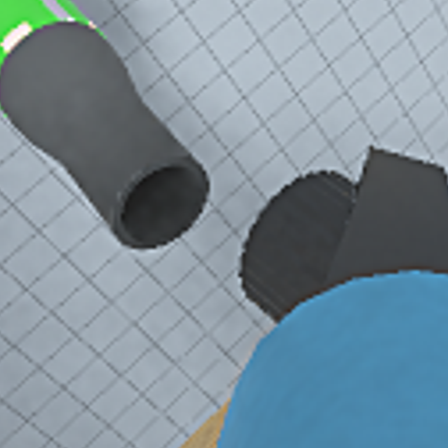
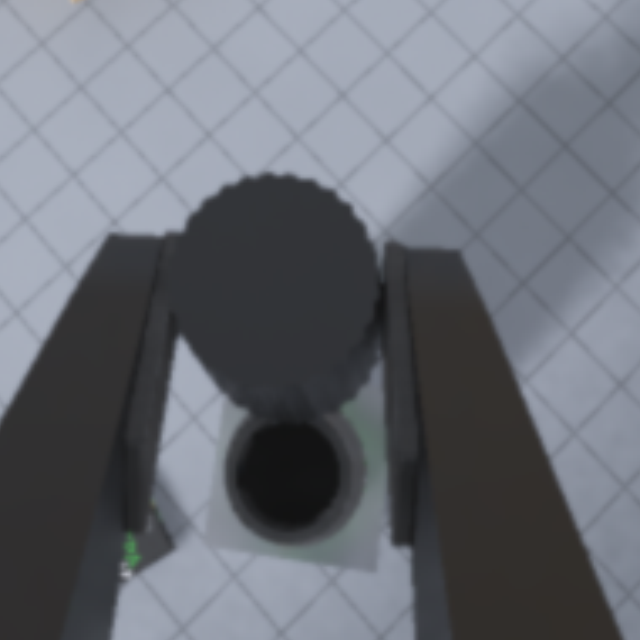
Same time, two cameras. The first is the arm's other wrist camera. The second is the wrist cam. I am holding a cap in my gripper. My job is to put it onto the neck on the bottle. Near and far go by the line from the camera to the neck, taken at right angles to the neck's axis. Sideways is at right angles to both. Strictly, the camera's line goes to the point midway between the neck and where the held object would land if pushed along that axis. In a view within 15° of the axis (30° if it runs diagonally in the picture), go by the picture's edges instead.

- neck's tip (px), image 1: (162, 204)
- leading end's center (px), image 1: (299, 238)
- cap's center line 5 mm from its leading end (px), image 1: (325, 258)
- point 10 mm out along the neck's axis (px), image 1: (200, 249)
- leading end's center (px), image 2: (291, 325)
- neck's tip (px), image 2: (288, 474)
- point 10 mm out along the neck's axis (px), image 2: (285, 476)
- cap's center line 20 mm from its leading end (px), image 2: (274, 281)
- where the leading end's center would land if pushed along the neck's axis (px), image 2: (293, 332)
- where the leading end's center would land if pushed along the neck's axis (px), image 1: (257, 193)
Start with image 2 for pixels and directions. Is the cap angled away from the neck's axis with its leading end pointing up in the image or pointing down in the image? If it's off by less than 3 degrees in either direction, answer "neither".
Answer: down
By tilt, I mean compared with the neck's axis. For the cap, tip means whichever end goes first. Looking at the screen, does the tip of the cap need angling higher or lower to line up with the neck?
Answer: Higher
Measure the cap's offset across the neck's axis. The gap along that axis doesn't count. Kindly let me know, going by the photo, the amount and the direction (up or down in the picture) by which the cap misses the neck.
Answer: Up, 14.2 mm
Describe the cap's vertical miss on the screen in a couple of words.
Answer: Too far up
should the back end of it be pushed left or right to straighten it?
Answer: right
